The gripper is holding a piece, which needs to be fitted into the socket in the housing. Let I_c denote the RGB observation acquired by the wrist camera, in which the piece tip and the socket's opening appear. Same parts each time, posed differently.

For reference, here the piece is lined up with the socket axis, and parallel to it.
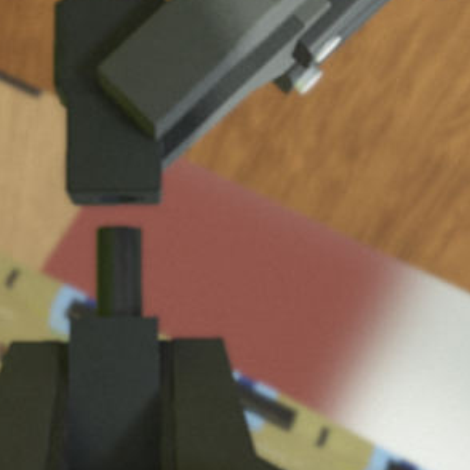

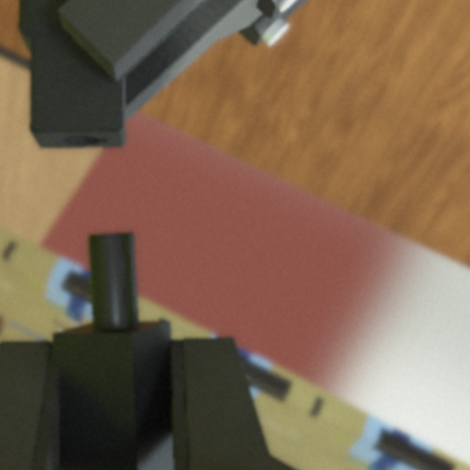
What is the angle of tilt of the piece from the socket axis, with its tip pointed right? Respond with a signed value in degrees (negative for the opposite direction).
-3
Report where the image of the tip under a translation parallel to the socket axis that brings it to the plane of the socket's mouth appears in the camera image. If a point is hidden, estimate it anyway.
(107, 130)

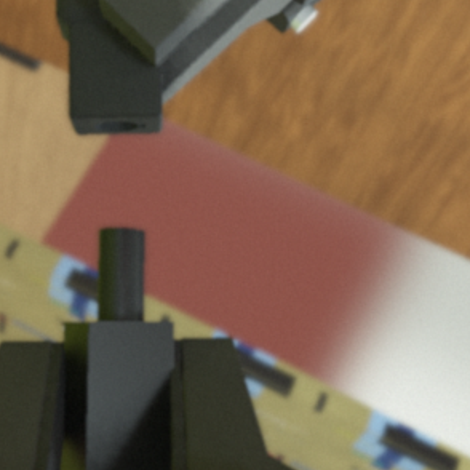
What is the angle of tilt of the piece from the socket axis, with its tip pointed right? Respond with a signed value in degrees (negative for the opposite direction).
2
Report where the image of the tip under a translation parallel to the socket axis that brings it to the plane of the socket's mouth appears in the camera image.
(116, 121)

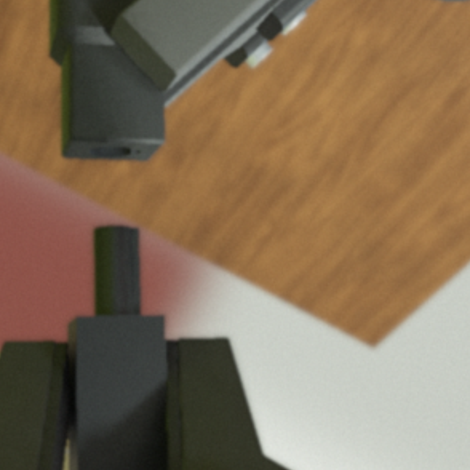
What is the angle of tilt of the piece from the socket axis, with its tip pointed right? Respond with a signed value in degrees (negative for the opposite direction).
-1
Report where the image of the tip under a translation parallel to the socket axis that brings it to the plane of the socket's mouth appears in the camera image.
(112, 155)

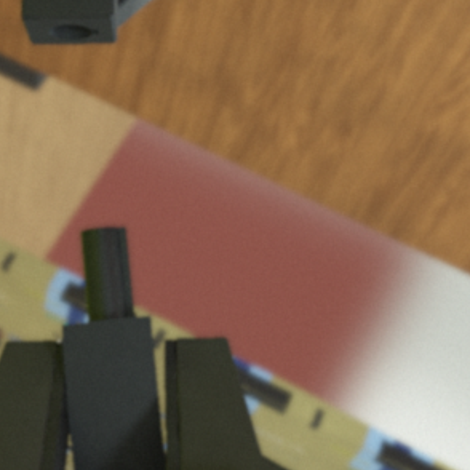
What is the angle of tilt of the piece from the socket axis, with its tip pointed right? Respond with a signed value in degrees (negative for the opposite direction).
-5
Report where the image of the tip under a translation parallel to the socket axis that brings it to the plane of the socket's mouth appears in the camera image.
(99, 31)

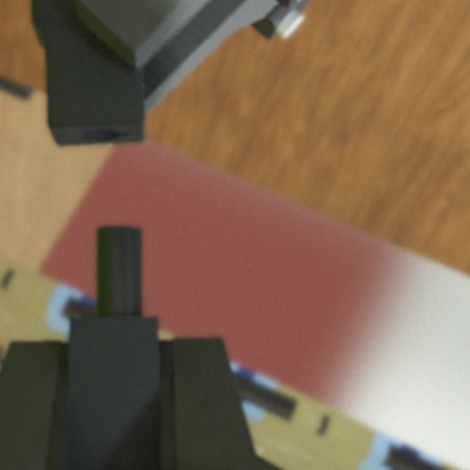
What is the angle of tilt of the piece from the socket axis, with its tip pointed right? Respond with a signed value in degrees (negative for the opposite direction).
2
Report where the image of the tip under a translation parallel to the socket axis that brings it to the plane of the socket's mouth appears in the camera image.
(111, 140)

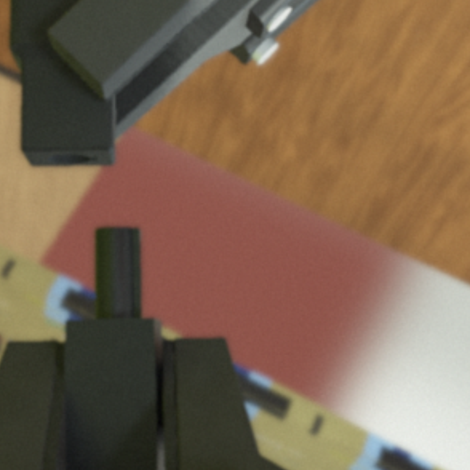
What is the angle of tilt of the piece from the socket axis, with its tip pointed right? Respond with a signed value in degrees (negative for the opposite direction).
0
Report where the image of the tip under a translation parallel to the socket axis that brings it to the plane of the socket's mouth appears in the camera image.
(113, 150)

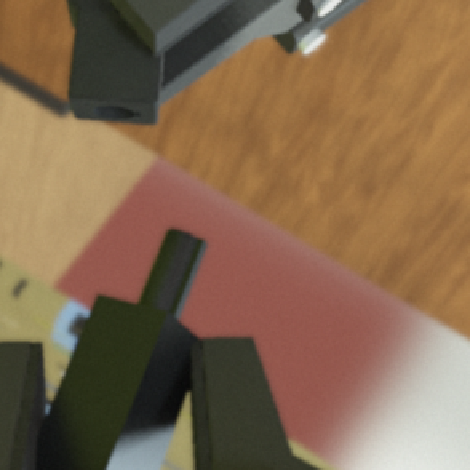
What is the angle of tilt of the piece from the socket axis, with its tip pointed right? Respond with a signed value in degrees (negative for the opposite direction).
17
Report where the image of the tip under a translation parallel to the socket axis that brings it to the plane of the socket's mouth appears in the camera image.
(193, 115)
